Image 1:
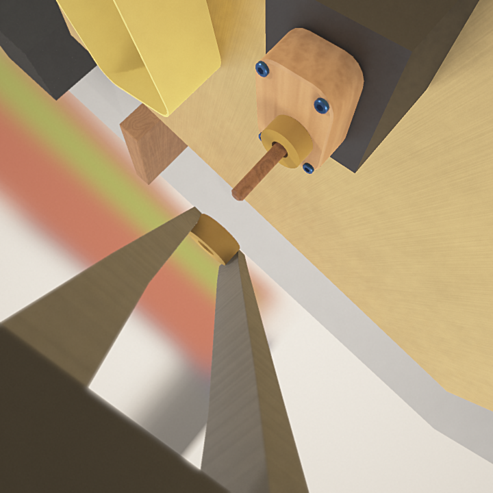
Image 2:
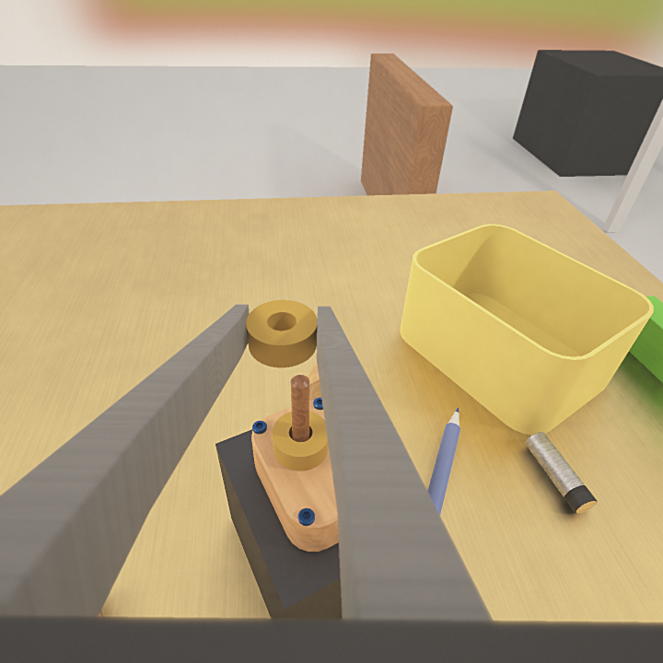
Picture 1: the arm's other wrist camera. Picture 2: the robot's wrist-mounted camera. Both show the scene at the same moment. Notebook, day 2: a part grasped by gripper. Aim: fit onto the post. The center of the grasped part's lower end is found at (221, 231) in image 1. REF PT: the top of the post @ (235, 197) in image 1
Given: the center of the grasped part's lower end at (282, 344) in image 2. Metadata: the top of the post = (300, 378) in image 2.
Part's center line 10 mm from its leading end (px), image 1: (205, 247)
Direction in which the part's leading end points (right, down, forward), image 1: [0.65, -0.73, 0.19]
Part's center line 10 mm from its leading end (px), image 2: (281, 321)
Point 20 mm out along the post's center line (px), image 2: (299, 337)
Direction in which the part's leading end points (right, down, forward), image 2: [-0.03, 0.75, 0.66]
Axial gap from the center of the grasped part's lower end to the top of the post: 15 mm
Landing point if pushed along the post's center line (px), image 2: (284, 375)
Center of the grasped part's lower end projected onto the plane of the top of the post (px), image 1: (243, 206)
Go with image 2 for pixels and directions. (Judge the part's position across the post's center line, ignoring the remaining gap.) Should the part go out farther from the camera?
No
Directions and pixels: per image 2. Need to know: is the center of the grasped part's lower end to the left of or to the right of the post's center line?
Left
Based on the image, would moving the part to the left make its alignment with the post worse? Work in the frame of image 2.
Yes
